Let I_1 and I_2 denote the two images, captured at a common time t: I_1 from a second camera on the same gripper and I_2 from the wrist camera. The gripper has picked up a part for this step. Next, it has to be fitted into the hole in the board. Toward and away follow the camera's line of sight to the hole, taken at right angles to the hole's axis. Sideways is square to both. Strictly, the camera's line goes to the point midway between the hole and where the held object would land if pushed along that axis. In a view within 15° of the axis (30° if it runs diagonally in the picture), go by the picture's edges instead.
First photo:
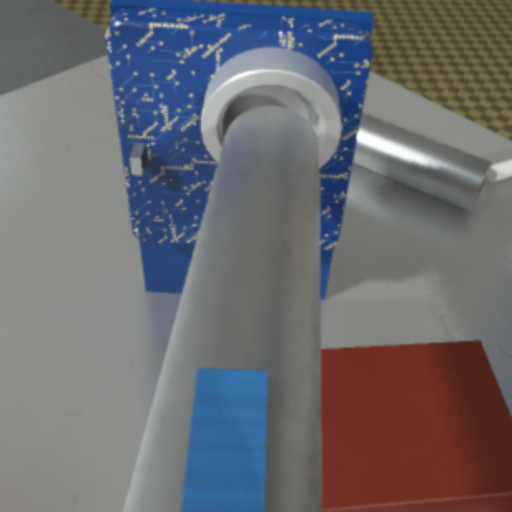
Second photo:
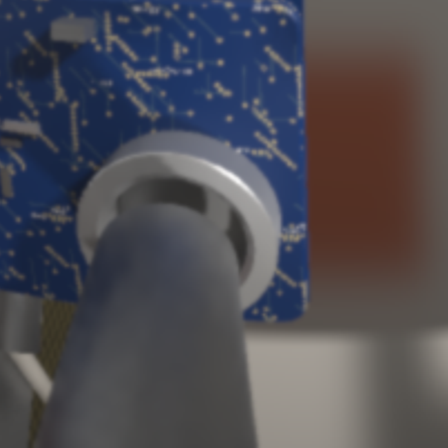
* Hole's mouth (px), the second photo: (174, 243)
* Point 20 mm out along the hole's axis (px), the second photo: (157, 285)
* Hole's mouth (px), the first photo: (271, 131)
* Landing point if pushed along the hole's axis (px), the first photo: (272, 131)
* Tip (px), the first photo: (271, 149)
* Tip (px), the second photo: (166, 265)
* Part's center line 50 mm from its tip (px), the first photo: (259, 238)

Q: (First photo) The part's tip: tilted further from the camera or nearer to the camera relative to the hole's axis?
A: Further

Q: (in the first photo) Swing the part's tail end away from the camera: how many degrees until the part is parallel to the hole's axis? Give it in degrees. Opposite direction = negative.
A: 8.6
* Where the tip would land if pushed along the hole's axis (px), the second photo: (174, 245)
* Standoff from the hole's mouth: 10.3 mm
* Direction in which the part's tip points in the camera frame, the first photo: [0.05, -0.53, 0.85]
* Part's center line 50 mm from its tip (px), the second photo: (153, 391)
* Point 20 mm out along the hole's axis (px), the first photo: (269, 167)

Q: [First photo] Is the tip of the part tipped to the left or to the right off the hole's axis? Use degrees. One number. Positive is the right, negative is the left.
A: 2.7
